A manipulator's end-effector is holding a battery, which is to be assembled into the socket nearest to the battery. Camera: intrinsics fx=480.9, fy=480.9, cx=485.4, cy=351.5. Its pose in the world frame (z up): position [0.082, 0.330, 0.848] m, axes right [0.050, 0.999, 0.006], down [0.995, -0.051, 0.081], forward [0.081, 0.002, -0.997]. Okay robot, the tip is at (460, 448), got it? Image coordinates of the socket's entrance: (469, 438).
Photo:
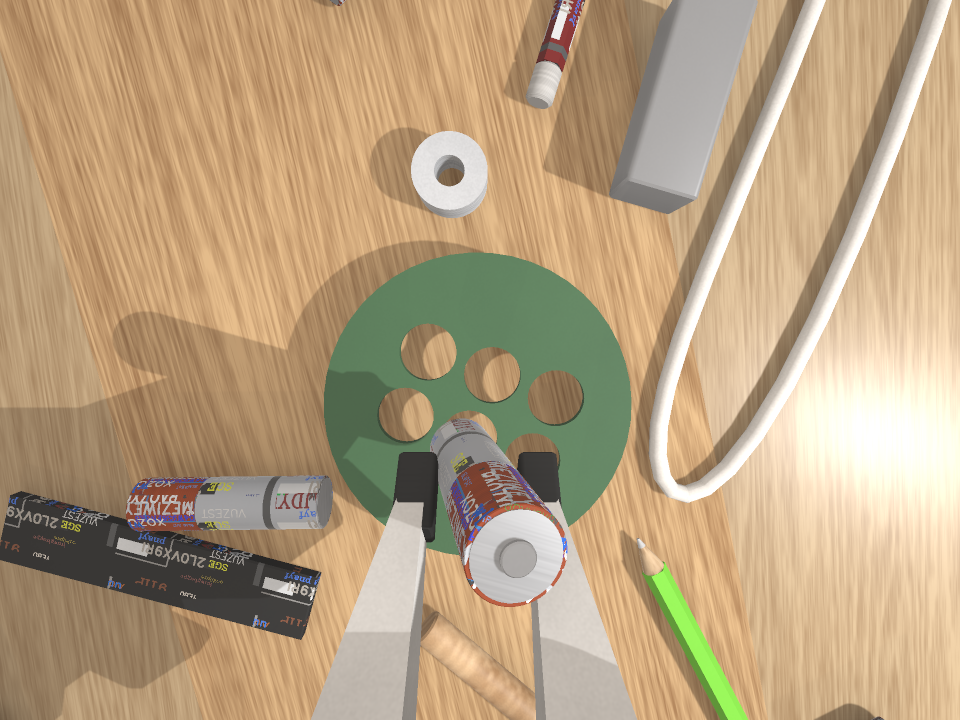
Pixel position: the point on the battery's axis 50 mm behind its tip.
(497, 518)
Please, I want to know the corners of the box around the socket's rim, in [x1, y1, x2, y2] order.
[441, 410, 497, 465]
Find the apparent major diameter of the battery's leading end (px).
61 px
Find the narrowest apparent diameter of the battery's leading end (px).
58 px
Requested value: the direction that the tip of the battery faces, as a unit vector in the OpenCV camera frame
[-0.20, -0.09, 0.98]
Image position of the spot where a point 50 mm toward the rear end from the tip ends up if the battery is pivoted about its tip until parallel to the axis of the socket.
(448, 518)
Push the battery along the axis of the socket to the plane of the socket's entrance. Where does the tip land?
(462, 432)
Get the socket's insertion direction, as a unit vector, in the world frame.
[0.00, 0.00, -1.00]
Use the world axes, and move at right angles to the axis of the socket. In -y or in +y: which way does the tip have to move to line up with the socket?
+y
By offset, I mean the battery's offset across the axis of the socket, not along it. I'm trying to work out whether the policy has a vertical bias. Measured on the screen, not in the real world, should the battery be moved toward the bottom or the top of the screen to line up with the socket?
Bottom
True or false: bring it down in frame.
True
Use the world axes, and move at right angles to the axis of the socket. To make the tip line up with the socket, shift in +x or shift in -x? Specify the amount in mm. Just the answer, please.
+x, 2.0 mm
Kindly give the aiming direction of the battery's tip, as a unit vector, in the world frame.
[-0.02, -0.19, -0.98]
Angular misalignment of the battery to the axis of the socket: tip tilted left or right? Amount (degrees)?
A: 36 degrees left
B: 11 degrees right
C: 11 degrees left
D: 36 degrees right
C
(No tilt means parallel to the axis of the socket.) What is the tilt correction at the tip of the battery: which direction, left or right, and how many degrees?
Right, 11°
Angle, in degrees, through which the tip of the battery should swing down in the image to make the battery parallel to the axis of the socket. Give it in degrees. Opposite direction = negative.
1
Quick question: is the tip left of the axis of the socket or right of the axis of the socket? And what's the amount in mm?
left, 2.1 mm
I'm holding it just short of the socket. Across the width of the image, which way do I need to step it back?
To the right.
